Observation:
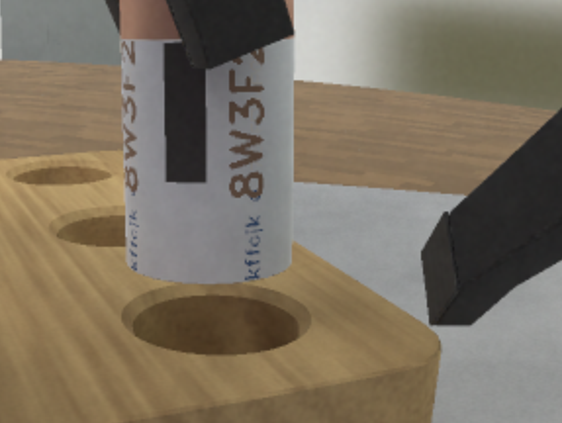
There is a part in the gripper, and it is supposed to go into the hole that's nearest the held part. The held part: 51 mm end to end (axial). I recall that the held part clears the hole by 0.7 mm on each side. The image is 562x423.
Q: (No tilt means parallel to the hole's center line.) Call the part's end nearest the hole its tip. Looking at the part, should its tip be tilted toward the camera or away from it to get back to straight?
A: away
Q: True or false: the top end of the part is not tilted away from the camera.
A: False
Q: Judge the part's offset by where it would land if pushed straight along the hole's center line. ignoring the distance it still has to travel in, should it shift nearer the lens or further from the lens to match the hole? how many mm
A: further from the lens, 1.8 mm
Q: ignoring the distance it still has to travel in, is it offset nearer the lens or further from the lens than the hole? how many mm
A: nearer the lens, 1.8 mm
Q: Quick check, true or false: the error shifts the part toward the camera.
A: True
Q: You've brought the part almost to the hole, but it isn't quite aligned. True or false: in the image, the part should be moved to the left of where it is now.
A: False
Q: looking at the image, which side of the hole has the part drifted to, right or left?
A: left
